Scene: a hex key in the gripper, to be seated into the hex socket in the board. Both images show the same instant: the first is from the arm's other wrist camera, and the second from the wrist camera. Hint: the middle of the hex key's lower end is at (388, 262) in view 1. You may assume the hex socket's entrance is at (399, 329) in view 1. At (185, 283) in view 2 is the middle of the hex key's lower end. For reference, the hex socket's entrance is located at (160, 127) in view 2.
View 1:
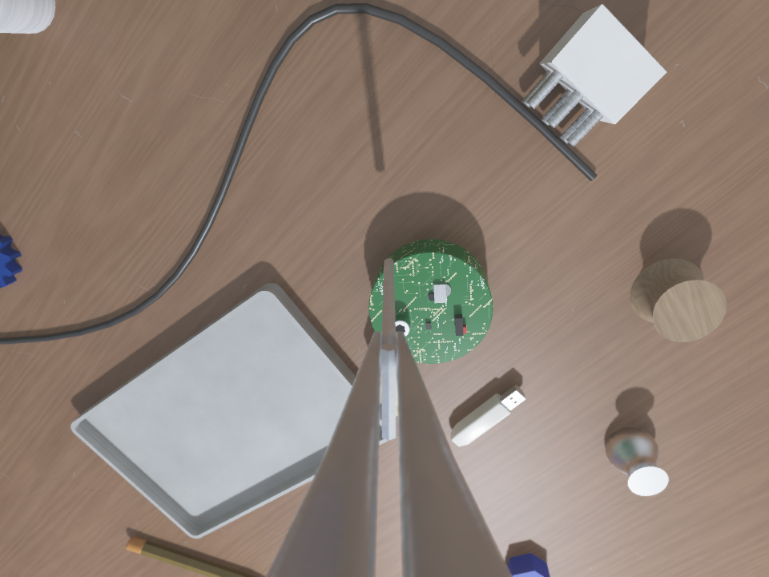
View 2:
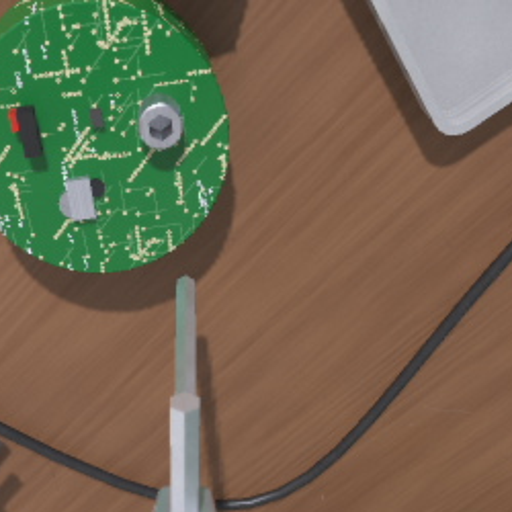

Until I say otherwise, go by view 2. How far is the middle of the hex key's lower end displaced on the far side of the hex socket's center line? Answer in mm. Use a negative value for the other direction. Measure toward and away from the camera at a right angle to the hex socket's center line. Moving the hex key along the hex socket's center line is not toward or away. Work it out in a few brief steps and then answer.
View 2: tip at (185, 283), hex socket at (160, 127)
View 1: tip at (388, 262), hex socket at (399, 329)
Let g be the gap along the axis, d the offset away from view 2's camera, and s the offset to the right in view 2
s ≈ -0.5 mm
In view 2 it looks 36.1 mm out along the axis: 0.34 g + 0.94 d = 36.1
In view 1 it looks -29.8 mm out along the axis: 0.47 g - 0.85 d + 0.24 s = -29.8
Solving: g = 3.8 mm, d = 37.0 mm
=> 37.0
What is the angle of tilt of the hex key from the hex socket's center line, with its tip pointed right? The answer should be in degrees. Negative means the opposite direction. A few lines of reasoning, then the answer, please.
Tip at (185, 283)
50 mm back along its center line: (185, 411)
If it were straight, that would be at (206, 406)
The difference has a component of 22.1 px left
At about 4.89 px/mm, that's 22.1 / 4.89 = 4.5 mm
Its back end leans asin(4.5 / 50) = 5° that way, so its tip points right
=> 5
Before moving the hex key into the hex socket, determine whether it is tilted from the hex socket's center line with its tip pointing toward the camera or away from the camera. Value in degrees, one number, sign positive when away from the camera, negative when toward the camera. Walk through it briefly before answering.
Tip at (185, 283)
50 mm back along its center line: (185, 411)
If it were straight, that would be at (206, 406)
The difference has a component of 1.5 px away from the camera
At about 3.87 px/mm, that's 1.5 / 3.87 = 0.4 mm
Its back end leans asin(0.4 / 50) = 0° that way
=> 0
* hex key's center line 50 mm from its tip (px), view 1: (388, 306)
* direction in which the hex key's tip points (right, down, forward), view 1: [0.00, -0.38, 0.93]
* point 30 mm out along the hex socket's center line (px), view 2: (170, 183)
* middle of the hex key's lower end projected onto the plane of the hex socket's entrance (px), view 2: (184, 276)
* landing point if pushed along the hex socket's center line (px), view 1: (389, 260)
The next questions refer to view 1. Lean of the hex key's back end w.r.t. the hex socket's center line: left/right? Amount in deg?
right, 5°
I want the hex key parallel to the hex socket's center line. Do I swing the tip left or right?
right
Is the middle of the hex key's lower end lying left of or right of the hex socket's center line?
left
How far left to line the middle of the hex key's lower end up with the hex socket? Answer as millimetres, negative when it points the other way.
-11.2
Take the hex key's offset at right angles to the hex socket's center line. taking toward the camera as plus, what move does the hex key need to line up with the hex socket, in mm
-35.3 mm
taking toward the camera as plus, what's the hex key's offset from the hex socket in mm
+35.3 mm
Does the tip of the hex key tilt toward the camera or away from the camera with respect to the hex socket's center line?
away
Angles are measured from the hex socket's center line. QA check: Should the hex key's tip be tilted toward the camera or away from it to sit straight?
The tip should be tilted 2° toward the camera.
